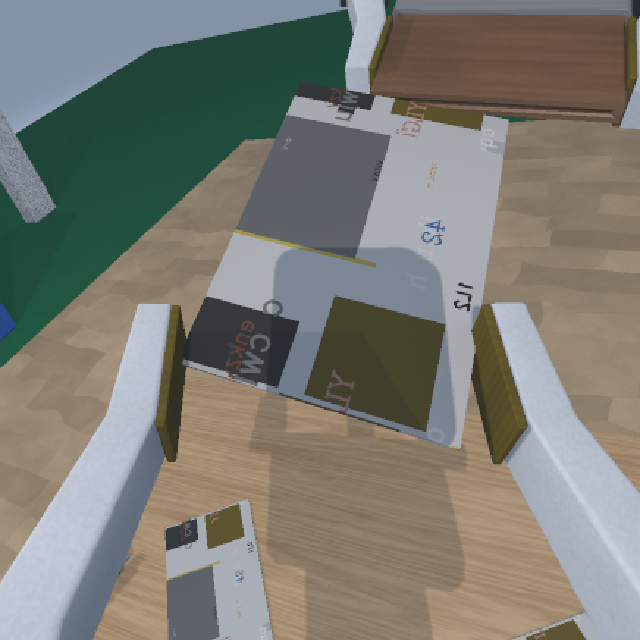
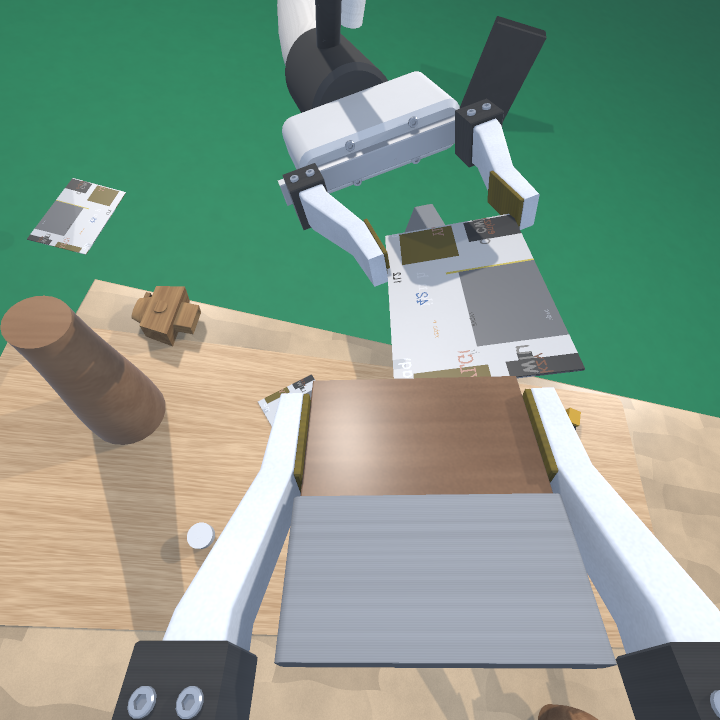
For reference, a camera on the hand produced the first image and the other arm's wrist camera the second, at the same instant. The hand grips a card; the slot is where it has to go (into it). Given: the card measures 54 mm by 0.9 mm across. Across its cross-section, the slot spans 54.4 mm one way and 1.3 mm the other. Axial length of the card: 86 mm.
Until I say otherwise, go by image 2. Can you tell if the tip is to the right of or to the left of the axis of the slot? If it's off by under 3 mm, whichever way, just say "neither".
Right
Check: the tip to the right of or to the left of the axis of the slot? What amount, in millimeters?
Right, 20.9 mm
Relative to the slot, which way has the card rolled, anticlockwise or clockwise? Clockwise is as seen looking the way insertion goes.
Clockwise
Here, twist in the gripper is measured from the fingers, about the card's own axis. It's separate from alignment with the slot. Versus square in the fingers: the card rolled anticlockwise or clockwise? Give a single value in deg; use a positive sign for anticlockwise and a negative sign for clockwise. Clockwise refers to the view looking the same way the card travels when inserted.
1
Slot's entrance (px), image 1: (487, 106)
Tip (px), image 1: (400, 100)
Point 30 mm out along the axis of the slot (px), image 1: (472, 195)
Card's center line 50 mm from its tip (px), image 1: (355, 251)
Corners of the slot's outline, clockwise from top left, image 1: (382, 98), (608, 111), (606, 115), (382, 102)
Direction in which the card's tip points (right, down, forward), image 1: [0.32, -0.79, 0.53]
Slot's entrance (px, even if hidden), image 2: (413, 384)
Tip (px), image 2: (486, 381)
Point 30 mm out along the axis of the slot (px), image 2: (406, 315)
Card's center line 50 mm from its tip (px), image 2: (460, 276)
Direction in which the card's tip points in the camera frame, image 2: [-0.01, 0.75, -0.66]
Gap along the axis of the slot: 0.2 mm
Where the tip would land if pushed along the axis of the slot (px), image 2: (486, 381)
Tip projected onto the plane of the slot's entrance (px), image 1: (400, 100)
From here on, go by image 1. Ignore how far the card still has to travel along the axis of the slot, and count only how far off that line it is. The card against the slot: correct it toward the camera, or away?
toward the camera
